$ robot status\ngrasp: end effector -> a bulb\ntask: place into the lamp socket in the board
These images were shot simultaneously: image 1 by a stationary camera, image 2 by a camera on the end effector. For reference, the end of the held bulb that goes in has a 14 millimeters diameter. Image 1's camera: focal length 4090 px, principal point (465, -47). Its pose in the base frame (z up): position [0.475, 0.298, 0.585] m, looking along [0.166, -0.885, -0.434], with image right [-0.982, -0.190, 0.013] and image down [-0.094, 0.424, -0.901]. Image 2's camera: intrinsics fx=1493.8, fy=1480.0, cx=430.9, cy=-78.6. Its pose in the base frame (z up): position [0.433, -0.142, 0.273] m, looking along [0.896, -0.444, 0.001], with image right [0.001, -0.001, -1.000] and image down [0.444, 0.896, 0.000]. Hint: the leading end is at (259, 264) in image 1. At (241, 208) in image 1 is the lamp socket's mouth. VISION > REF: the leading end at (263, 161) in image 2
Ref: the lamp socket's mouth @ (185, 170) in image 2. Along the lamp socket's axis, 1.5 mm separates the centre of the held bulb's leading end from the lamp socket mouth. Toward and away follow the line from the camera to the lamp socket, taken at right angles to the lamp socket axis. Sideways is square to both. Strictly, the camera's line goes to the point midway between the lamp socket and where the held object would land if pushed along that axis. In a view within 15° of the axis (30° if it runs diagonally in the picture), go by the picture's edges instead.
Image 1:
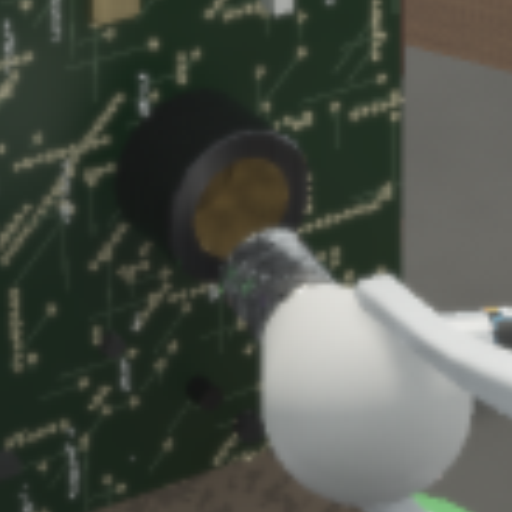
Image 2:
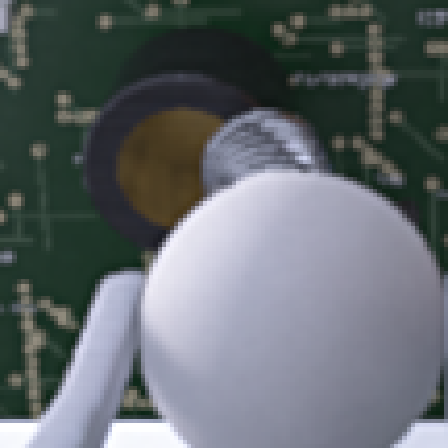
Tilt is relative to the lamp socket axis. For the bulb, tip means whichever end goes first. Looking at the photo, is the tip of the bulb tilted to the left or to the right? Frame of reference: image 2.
To the left.
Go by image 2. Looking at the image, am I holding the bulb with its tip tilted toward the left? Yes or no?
Yes
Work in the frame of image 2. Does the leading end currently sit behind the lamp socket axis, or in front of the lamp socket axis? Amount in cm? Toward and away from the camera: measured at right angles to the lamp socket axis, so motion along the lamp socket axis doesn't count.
0.45 cm in front
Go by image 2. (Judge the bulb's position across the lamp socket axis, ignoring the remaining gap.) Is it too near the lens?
Yes
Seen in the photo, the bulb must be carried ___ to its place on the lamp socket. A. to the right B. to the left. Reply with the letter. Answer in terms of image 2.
B
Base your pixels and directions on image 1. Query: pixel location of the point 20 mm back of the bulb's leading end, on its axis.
(327, 350)
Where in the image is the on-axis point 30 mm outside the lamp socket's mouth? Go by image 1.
(357, 298)
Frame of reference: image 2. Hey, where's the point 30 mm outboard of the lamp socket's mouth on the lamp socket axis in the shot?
(136, 317)
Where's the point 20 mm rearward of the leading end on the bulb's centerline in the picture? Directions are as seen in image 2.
(282, 259)
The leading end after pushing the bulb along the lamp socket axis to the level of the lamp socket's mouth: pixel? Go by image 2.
(264, 155)
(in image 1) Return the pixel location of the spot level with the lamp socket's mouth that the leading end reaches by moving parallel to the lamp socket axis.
(253, 260)
